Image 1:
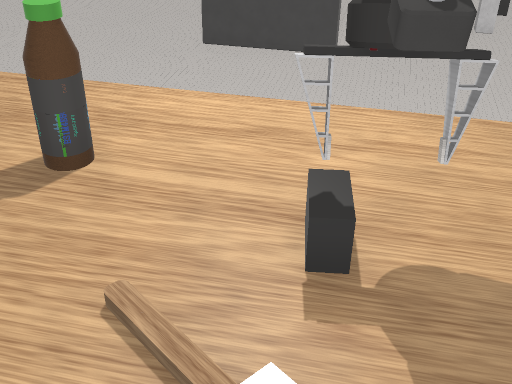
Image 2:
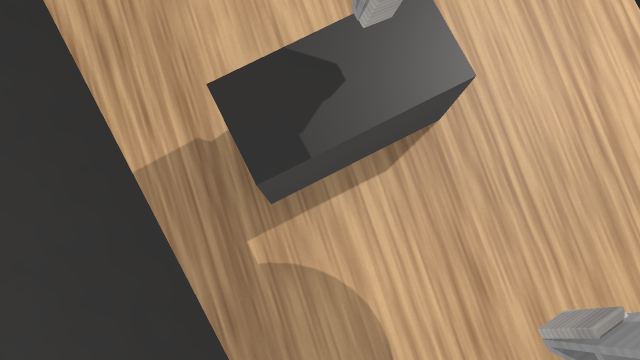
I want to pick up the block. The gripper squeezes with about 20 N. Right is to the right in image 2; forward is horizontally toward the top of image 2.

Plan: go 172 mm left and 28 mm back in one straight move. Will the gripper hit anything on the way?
No
